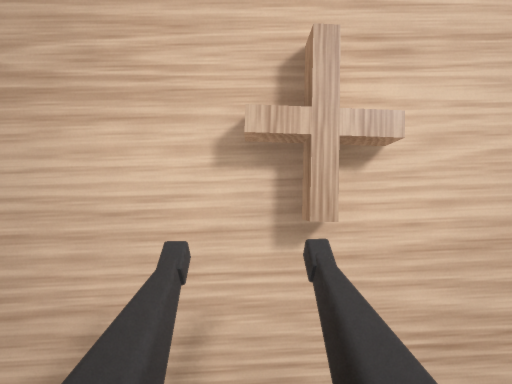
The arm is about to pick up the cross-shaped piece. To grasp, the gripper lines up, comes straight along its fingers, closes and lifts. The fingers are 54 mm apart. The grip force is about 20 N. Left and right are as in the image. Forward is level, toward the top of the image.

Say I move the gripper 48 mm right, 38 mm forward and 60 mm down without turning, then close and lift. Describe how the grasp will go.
It's held firmly, and lifts cleanly.

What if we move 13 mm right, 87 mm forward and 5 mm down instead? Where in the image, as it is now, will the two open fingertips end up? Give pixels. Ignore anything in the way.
(219, 73) and (325, 74)

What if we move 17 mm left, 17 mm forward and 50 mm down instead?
(180, 210) and (262, 209)

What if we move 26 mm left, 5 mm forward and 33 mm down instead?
(157, 232) and (248, 230)

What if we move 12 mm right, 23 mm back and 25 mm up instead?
(208, 321) and (350, 318)

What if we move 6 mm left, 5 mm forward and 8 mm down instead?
(182, 236) and (289, 234)

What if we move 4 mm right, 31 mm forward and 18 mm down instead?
(205, 186) and (304, 185)

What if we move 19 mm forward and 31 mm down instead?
(200, 208) and (292, 207)

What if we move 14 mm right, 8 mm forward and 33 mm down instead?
(225, 226) and (315, 225)
